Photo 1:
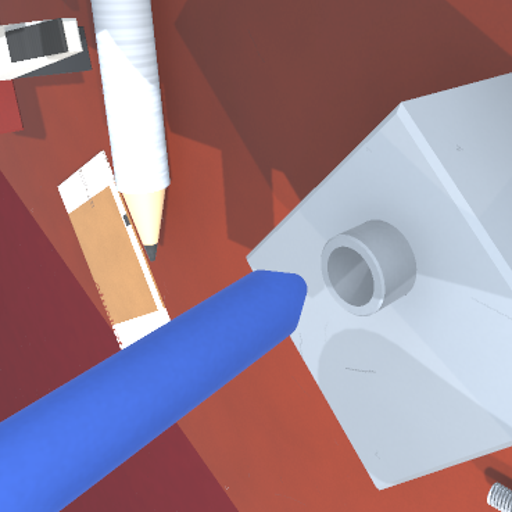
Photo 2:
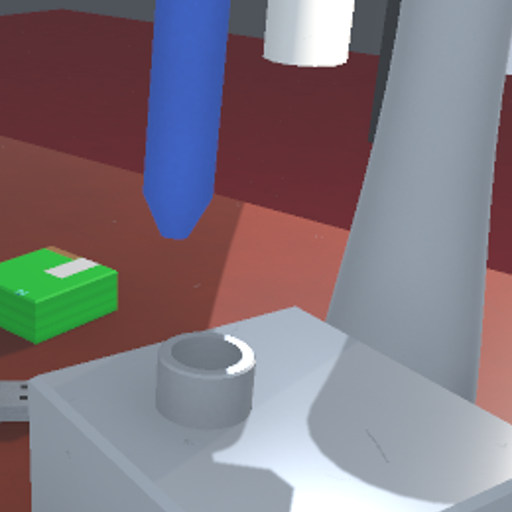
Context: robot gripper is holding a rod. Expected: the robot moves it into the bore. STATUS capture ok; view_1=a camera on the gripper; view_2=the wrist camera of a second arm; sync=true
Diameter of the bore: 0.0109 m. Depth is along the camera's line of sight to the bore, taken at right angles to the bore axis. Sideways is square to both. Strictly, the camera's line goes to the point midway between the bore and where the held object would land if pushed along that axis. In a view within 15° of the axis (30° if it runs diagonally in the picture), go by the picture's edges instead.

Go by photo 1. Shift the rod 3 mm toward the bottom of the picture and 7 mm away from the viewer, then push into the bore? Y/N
No. Tilt the rod's tail end 6 degrees toward the top of the picture and 7 degrees away from the viewer, pivoting on its tip. Then make that move, and slide it straight in.
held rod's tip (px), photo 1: (296, 285)
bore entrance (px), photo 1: (350, 276)
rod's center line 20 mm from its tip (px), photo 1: (198, 352)
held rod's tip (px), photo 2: (174, 236)
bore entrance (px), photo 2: (206, 352)
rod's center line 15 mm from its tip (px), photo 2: (182, 133)
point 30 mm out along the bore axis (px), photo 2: (220, 157)
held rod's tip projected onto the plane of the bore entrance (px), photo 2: (169, 335)
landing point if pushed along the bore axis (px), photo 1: (369, 249)
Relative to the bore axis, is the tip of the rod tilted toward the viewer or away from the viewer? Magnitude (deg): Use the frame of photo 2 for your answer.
9 degrees toward
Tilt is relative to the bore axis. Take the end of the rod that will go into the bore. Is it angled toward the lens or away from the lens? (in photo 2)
Toward the lens
